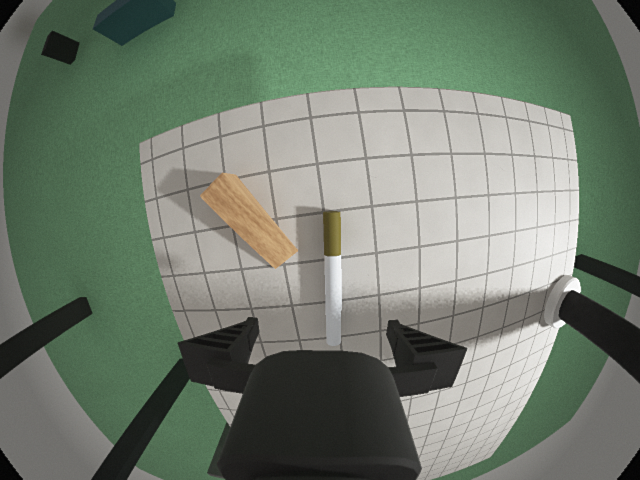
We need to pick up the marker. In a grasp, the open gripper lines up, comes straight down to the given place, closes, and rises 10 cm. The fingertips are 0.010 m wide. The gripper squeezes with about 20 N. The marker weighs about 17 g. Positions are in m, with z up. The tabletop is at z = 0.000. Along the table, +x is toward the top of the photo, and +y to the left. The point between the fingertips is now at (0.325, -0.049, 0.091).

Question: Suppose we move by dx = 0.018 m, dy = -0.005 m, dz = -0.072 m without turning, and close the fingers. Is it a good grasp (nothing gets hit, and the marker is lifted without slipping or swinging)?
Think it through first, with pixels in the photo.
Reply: Open fingertips: (282, 266) and (375, 268)
Their height above the table: 0.018 m
Way in: clear.
Between the pads: nothing. They close 0.002 m short of it.
Answer: No.

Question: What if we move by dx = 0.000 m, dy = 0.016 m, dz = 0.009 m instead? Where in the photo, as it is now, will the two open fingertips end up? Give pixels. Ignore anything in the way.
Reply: (232, 330) and (365, 336)

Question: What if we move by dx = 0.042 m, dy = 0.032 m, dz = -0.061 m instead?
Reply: (238, 243) and (337, 245)

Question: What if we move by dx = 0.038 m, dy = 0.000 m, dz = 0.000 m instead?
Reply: (253, 272) and (393, 275)

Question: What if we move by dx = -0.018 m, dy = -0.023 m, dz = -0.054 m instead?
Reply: (301, 311) and (395, 311)

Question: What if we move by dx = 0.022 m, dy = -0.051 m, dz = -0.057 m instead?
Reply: (333, 268) and (428, 268)

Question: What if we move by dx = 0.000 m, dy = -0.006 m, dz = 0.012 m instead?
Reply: (263, 335) and (400, 336)

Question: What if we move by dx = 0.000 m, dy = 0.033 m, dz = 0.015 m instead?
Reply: (206, 331) and (338, 342)

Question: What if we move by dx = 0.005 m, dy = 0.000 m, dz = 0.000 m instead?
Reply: (258, 318) and (387, 320)
